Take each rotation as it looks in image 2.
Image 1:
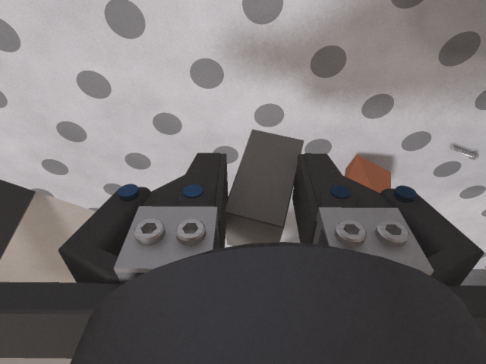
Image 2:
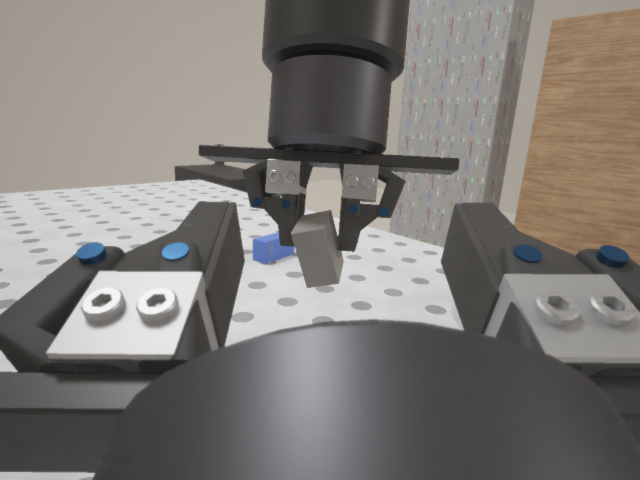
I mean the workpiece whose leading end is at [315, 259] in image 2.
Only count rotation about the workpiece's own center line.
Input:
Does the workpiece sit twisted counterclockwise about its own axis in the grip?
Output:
Yes

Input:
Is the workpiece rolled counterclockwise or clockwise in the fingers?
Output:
Counterclockwise

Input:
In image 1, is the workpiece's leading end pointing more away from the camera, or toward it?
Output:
Away

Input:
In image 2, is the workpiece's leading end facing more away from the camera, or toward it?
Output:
Toward
